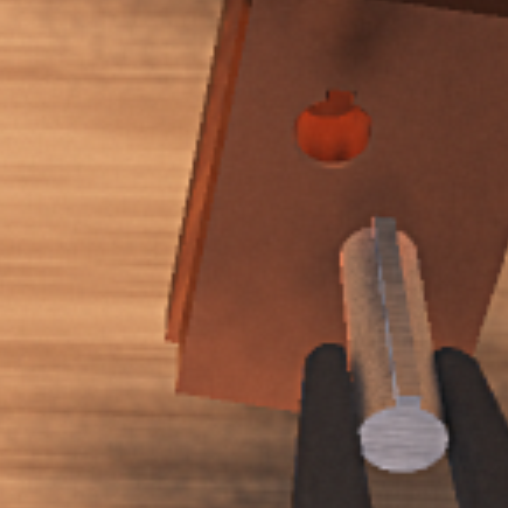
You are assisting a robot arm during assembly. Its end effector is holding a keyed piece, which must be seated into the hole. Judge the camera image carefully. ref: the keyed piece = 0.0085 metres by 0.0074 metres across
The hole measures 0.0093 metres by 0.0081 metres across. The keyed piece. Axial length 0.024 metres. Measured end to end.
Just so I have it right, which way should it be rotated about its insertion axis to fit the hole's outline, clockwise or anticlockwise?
Clockwise

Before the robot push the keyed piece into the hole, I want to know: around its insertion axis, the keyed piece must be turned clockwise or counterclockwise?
Clockwise
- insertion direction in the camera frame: [0.09, -0.48, 0.87]
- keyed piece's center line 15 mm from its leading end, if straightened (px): (392, 364)
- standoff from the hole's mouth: 20 mm
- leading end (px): (378, 257)
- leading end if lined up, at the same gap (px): (344, 247)
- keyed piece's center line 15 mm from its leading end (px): (392, 364)

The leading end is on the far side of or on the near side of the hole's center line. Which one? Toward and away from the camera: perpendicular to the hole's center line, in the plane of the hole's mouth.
far side

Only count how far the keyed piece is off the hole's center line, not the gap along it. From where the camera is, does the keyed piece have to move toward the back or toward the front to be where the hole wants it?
front
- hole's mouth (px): (333, 134)
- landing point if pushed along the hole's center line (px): (363, 143)
